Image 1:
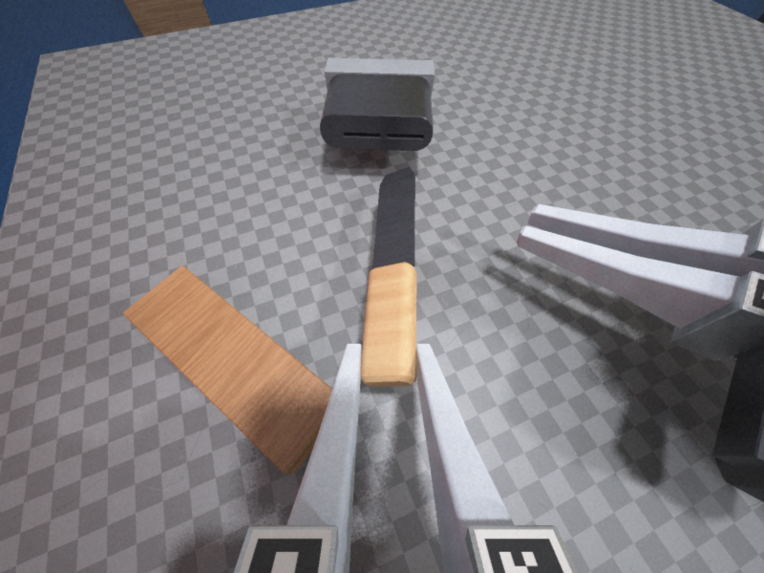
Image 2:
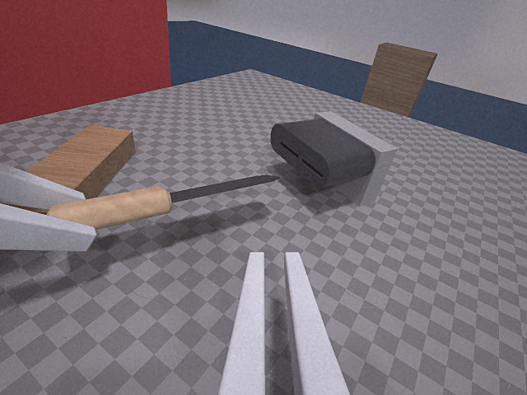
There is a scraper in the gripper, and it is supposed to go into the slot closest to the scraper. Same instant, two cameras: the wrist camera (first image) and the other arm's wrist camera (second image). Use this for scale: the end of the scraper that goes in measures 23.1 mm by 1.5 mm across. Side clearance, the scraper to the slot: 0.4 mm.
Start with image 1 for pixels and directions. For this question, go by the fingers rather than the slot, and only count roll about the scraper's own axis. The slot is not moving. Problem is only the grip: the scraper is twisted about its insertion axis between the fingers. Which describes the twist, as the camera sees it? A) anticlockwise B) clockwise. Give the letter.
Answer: A

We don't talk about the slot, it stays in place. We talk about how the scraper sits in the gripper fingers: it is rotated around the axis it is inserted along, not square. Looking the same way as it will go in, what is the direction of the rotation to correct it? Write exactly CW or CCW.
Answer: CW

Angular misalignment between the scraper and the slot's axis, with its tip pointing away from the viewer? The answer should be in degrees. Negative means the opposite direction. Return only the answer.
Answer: 0

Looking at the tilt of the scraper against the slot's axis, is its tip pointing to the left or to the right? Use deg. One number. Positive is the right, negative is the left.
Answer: 1

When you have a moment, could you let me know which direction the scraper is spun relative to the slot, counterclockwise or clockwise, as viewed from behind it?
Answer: Counterclockwise

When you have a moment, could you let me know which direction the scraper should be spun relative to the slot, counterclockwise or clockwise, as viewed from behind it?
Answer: Clockwise

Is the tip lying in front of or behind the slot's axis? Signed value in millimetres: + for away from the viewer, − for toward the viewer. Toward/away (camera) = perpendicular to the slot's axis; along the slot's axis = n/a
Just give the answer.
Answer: 3

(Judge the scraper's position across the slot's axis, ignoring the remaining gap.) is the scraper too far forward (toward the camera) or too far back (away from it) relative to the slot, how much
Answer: too far back, 3 mm
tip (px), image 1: x=397, y=171
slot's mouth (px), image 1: x=405, y=136
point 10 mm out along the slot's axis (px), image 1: x=405, y=146
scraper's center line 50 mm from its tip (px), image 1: x=394, y=234
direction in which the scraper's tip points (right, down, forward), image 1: [0.07, -0.88, 0.47]
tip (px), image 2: x=273, y=176
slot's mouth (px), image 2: x=311, y=168
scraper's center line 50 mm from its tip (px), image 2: x=204, y=190
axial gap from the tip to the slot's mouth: 29 mm
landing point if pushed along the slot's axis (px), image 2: x=306, y=169
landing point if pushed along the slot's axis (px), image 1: x=398, y=141
